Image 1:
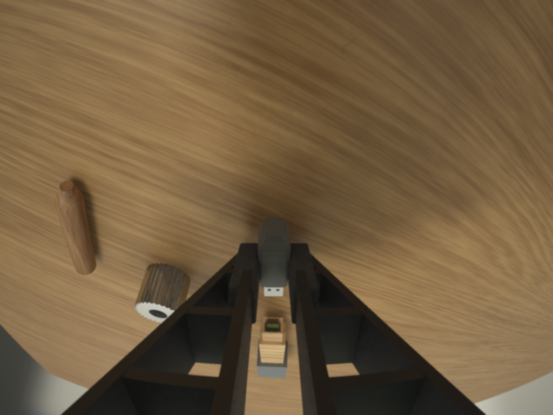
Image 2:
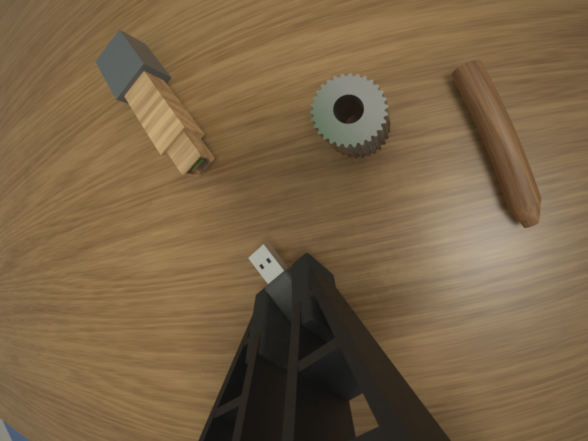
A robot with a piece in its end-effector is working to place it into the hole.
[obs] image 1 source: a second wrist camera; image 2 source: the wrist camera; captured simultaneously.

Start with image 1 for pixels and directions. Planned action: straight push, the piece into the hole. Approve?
Not yet. Turn the piece 2° clockwise, as seen from its rear end. Then push it straight in.
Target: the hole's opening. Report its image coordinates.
[272, 325]
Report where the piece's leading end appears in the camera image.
[273, 289]
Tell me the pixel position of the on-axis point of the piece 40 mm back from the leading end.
[274, 230]
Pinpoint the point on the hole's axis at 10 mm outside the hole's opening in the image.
[272, 317]
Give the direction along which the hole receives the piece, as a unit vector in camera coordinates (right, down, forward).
[-0.01, 0.70, 0.71]
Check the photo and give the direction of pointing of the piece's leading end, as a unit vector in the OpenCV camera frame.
[-0.01, 0.70, 0.71]
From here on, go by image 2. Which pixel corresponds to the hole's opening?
[199, 166]
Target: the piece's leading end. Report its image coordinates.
[260, 249]
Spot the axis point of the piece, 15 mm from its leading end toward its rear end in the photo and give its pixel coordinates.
[285, 282]
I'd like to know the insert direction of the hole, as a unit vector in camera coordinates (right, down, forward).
[-0.61, -0.77, 0.18]
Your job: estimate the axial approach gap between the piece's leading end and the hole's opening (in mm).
41 mm
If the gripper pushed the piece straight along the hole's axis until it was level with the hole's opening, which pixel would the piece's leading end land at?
[199, 166]
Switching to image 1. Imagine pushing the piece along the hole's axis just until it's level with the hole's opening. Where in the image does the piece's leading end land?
[273, 324]
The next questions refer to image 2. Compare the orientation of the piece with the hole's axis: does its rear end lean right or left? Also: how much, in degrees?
0°
